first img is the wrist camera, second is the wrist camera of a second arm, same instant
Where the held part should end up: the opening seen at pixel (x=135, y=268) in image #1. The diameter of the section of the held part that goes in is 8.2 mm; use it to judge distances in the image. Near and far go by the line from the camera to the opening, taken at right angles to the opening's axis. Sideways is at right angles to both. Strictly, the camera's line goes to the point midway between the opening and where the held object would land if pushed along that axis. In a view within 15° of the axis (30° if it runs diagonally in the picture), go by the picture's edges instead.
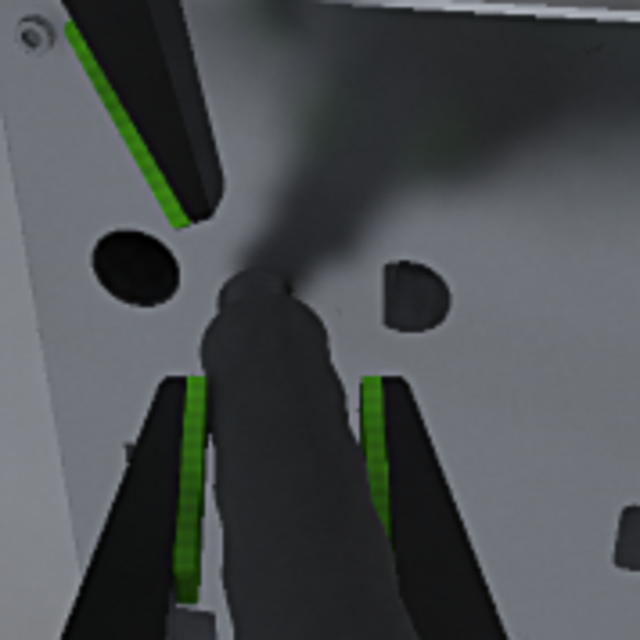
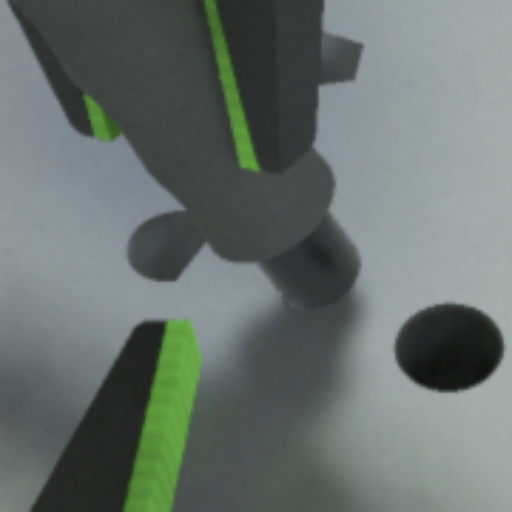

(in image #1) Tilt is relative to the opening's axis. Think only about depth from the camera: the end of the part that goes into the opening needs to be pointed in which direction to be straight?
Toward the camera

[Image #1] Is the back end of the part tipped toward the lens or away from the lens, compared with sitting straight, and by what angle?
Toward the lens, 16°

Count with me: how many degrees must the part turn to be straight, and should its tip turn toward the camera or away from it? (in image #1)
16 degrees, toward the camera.

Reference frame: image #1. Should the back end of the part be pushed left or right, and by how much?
Left, 14°

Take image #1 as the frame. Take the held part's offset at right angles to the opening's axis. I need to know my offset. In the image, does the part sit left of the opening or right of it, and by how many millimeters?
Right of it, 13 mm
